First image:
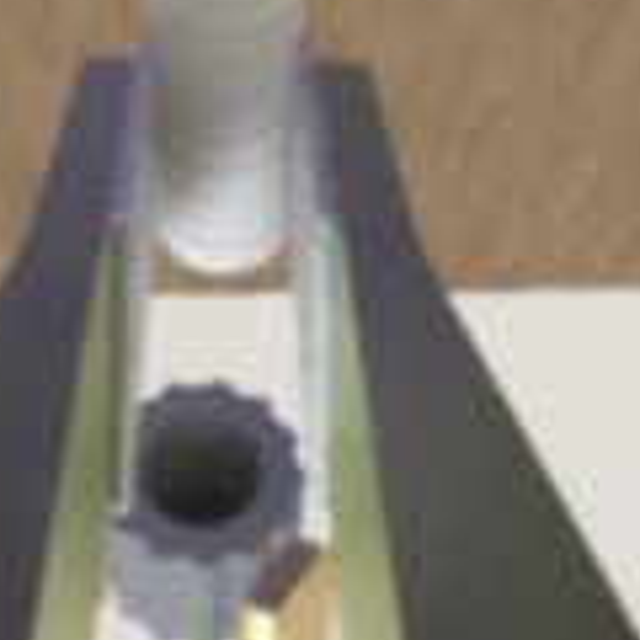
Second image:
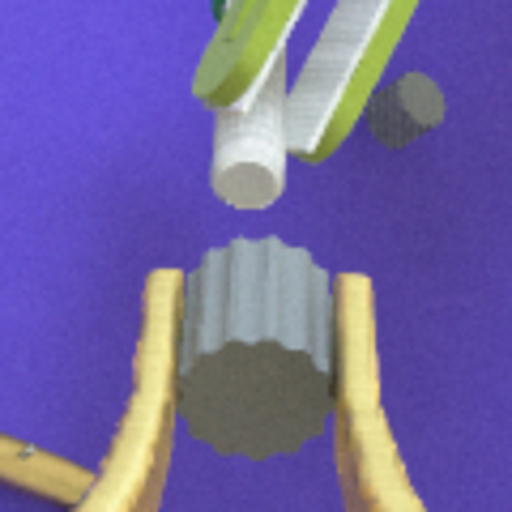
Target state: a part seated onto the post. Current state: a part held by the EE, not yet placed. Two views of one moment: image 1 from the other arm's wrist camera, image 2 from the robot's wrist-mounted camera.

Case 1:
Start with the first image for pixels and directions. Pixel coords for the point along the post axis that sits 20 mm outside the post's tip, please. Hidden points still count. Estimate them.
(221, 374)
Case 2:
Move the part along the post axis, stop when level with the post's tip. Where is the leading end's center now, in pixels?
(201, 287)
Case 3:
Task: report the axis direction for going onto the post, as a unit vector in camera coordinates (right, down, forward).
[0.01, -0.64, -0.77]
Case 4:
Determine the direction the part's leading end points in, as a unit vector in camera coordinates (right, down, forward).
[0.01, -0.64, -0.77]
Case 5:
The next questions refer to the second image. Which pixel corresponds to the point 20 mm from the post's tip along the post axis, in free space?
(242, 298)
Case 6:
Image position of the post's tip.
(247, 185)
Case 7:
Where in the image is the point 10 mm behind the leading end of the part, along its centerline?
(256, 364)
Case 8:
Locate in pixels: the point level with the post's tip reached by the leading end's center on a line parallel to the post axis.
(262, 151)
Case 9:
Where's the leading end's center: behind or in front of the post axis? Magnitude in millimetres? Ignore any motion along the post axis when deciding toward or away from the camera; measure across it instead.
in front, 4.9 mm
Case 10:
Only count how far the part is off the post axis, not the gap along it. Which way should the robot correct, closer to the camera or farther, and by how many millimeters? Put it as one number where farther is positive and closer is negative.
+4.9 mm
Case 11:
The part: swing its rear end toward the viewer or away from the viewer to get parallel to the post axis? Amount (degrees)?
0.0°
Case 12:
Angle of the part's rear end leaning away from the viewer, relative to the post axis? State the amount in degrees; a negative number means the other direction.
0.0
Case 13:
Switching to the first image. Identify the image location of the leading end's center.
(201, 469)
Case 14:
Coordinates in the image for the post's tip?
(223, 223)
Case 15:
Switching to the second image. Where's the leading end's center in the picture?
(258, 295)
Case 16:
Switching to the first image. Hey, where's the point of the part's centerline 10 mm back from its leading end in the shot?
(201, 531)
